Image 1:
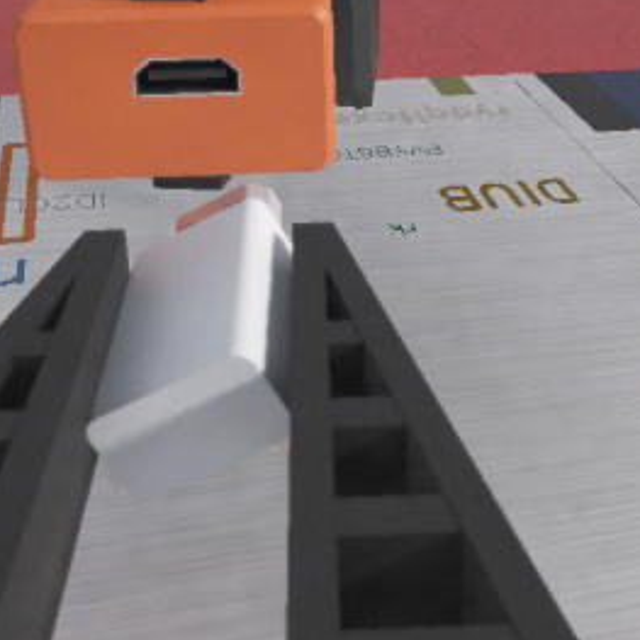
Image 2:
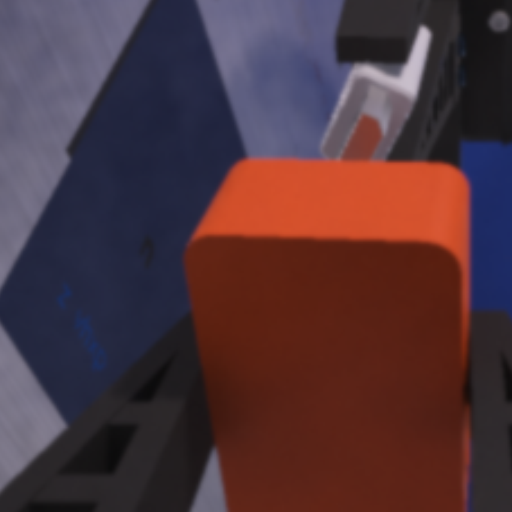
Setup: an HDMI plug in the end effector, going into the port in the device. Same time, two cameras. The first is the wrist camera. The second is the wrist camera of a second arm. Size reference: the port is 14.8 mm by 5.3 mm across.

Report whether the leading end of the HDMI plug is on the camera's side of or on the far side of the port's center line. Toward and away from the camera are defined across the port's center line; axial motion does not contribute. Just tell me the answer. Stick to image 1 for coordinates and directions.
far side

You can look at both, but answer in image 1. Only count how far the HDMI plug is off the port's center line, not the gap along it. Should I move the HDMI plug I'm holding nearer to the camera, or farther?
I should move it nearer.

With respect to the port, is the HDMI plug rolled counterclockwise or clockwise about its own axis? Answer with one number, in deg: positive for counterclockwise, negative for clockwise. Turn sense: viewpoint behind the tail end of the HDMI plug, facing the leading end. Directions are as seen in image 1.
+27

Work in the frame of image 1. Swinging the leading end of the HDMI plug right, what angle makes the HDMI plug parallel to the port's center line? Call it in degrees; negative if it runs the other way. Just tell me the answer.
0
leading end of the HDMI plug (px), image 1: (221,213)
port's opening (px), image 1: (186,76)
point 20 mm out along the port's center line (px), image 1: (169,139)
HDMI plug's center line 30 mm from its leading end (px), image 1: (197,383)
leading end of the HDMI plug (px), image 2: (356,156)
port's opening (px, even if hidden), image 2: (385,309)
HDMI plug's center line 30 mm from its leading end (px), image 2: (384,71)
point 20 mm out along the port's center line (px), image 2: (404,218)
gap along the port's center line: 26 mm
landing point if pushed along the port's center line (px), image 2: (321,262)
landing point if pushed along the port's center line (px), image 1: (235,121)

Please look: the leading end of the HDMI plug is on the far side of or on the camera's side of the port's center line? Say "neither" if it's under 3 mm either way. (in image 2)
camera's side

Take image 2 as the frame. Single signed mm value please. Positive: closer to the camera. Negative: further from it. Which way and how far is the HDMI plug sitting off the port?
4
